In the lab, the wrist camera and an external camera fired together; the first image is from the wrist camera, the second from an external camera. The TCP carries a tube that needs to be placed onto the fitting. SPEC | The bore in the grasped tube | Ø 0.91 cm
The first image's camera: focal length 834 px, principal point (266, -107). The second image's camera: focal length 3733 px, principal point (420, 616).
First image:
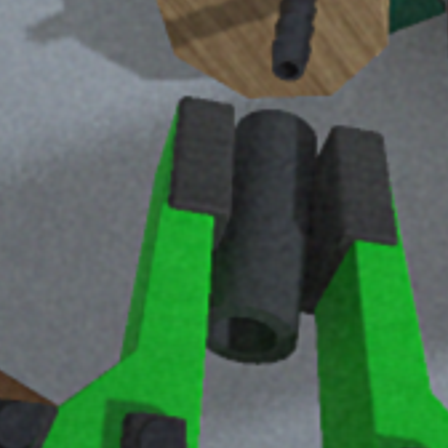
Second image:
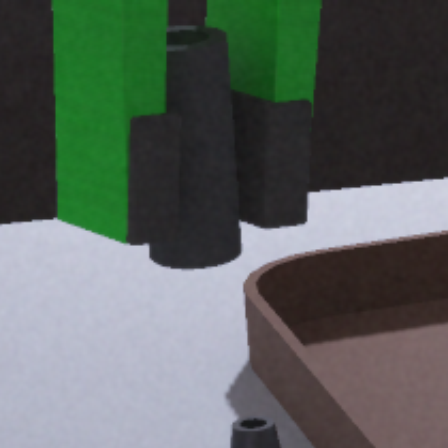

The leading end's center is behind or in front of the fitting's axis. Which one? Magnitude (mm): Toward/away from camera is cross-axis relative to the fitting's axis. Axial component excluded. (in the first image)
in front, 9.5 mm
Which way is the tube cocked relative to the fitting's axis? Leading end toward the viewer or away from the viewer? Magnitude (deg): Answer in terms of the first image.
toward, 1°
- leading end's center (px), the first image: (275, 137)
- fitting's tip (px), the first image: (288, 69)
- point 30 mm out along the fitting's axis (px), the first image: (268, 189)
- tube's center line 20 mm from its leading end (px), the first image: (260, 239)
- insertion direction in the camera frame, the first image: [0.14, -0.53, 0.84]
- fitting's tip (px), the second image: (253, 423)
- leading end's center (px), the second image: (196, 255)
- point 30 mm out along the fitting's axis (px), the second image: (238, 243)
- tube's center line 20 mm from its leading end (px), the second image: (186, 132)
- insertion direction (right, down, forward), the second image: [0.06, 0.91, 0.40]
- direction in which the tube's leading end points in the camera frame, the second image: [0.05, 0.91, 0.40]
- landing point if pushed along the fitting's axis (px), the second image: (209, 412)
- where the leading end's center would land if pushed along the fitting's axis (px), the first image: (292, 35)
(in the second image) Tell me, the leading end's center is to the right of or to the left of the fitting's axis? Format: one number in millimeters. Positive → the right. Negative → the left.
-6.7
